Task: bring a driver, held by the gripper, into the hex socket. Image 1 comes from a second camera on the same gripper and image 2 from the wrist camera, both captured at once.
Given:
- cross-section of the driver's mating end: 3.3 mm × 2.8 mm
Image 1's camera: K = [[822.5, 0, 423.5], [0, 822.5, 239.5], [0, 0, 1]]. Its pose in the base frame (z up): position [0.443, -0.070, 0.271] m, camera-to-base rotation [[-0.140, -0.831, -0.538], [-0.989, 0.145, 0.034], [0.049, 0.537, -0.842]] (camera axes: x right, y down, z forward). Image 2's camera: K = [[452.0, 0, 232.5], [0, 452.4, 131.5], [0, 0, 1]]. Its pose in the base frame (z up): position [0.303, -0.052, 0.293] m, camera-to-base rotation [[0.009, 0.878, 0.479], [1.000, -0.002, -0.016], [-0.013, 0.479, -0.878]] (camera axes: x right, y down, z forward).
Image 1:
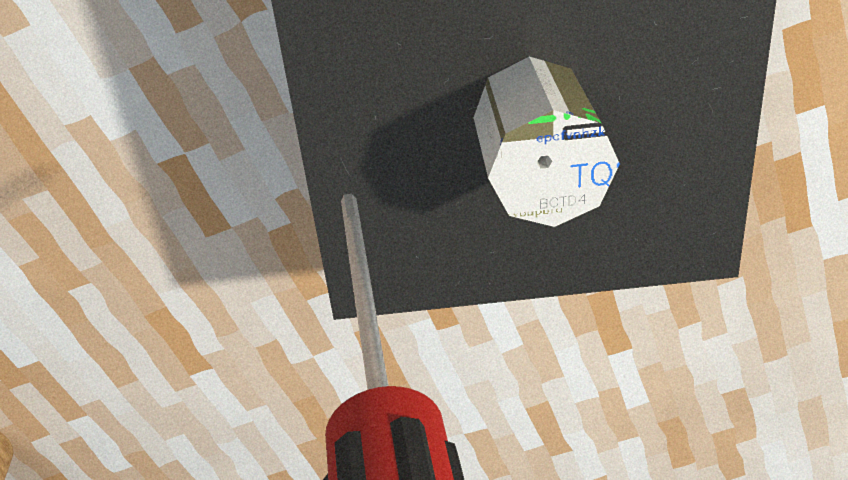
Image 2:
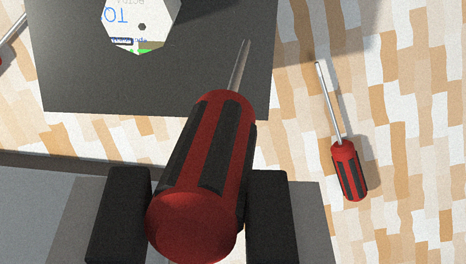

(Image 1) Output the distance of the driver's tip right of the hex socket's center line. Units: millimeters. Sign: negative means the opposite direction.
-44
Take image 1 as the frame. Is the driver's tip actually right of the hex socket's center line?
no
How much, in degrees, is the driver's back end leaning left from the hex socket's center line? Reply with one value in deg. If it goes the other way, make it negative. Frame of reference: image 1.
-6
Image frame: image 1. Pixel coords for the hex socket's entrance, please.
(544, 162)
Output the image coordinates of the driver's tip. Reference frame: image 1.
(348, 199)
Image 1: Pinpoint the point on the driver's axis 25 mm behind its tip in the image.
(358, 263)
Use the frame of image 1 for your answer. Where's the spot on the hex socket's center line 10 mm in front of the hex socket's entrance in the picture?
(552, 183)
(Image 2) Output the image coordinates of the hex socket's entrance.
(142, 26)
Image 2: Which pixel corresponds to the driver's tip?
(246, 41)
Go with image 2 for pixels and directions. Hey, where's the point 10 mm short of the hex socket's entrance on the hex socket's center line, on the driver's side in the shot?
(137, 33)
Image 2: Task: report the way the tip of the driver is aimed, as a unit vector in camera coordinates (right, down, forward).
[0.12, -0.47, 0.87]
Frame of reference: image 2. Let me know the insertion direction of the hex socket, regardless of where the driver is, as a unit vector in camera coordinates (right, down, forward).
[0.01, -0.48, 0.88]
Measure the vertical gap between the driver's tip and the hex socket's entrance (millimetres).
10
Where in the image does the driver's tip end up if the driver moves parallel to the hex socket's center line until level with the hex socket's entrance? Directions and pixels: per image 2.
(246, 34)
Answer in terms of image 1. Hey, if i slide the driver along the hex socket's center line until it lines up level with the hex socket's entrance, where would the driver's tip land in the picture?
(349, 177)
